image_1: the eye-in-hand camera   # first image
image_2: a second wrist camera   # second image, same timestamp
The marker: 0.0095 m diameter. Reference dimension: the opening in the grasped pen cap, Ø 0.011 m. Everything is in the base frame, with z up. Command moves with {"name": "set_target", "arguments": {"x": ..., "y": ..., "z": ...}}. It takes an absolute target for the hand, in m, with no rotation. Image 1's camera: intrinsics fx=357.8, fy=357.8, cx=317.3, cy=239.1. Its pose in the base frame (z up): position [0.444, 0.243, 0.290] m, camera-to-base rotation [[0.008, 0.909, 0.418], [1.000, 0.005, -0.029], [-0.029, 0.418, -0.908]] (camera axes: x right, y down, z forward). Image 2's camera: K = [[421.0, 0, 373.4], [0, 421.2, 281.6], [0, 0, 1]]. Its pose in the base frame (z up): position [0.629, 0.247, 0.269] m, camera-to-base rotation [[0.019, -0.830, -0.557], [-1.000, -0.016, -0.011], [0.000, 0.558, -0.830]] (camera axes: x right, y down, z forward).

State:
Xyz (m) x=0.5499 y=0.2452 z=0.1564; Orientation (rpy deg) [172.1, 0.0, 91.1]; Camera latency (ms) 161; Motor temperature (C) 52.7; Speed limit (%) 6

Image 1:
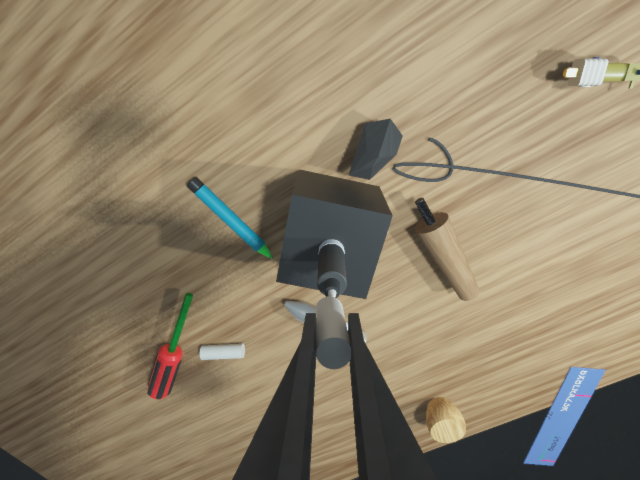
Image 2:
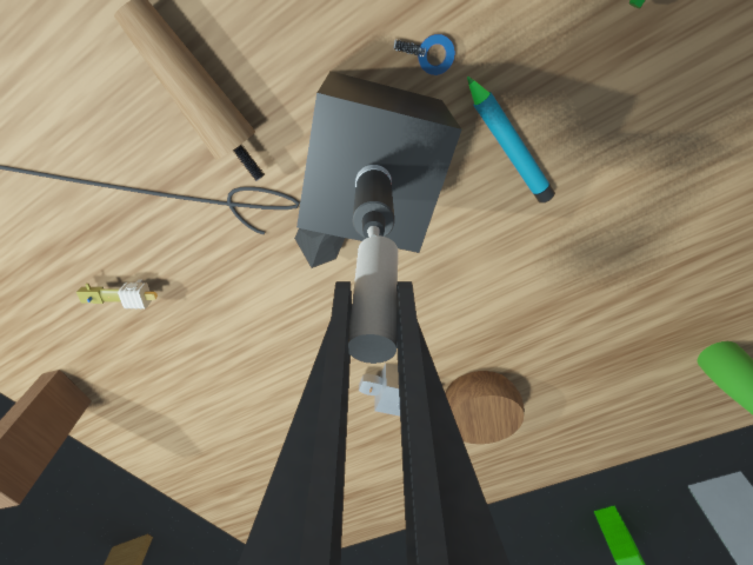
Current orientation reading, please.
[172.1, 0.0, 91.1]
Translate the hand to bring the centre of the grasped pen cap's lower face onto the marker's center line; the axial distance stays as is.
{"name": "set_target", "arguments": {"x": 0.5499, "y": 0.2469, "z": 0.1564}}
